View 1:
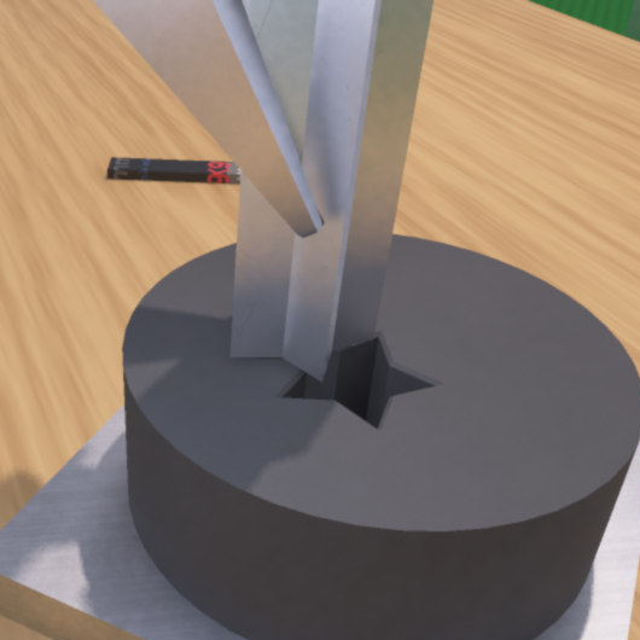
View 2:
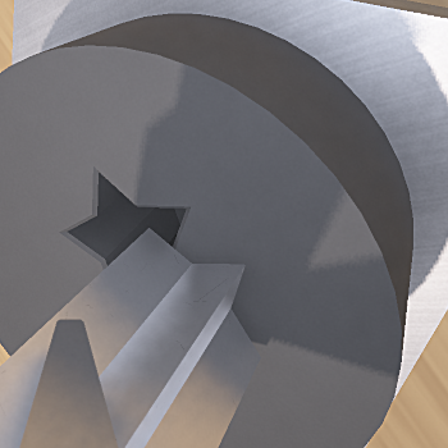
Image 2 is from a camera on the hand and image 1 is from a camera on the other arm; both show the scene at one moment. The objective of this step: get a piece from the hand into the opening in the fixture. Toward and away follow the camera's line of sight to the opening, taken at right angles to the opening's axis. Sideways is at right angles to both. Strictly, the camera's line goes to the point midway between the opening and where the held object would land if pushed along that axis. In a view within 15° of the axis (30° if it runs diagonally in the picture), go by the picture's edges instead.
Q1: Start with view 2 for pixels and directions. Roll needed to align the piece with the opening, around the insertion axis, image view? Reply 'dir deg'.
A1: cw 5
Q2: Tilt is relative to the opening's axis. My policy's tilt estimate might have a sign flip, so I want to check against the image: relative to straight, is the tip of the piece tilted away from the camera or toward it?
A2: The tip is tilted away from the camera.
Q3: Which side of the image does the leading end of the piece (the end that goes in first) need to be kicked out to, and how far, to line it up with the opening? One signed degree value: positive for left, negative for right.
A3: 2°
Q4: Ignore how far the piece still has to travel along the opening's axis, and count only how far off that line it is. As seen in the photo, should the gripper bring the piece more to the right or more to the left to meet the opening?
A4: It should bring it more to the left.
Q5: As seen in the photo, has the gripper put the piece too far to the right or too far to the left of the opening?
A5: It has put it too far to the right.
